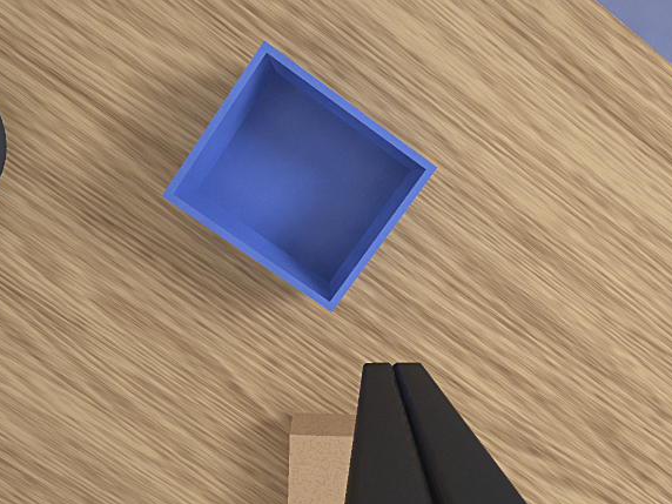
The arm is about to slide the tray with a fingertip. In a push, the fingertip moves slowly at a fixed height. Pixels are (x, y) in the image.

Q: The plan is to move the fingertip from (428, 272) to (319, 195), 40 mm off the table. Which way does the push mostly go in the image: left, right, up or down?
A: left

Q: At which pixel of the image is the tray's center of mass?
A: (302, 180)

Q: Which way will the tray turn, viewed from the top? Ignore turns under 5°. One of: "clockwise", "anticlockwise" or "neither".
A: neither
